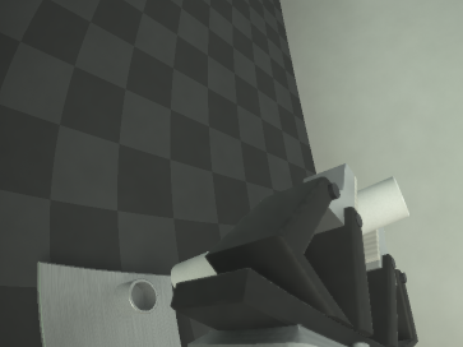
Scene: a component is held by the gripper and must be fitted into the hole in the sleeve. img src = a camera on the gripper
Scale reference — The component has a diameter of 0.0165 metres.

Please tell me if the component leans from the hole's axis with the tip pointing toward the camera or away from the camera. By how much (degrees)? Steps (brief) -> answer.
Tip at [182, 279]
50 mm back along its center line: [263, 250]
If it were straight, that would be at [255, 261]
The difference has a component of 12.1 px away from the camera
At about 1.48 px/mm, that's 12.1 / 1.48 = 8.2 mm
Its back end leans asin(8.2 / 50) = 9° that way, so its tip points toward the camera
So: Toward, 9°
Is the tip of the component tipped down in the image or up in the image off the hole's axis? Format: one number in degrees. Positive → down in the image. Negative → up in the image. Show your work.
Tip at [182, 279]
50 mm back along its center line: [263, 250]
If it were straight, that would be at [255, 261]
The difference has a component of 9.3 px up in the image
At about 2.45 px/mm, that's 9.3 / 2.45 = 3.8 mm
Its back end leans asin(3.8 / 50) = 4° that way, so its tip points down in the image
So: 4
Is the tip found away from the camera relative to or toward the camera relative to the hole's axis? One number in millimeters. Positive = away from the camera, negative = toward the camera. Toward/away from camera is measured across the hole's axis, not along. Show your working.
Tip at [182, 279], hole at [144, 296]
Gap along the axis ≈ 53.4 mm
Pushed straight in, it lands at [136, 290]
Its miss has a component of 6.4 px toward the camera
Scale that way ≈ 1.3 px/mm
Offset = 6.4 / 1.3 = 4.9 mm
So: -4.9
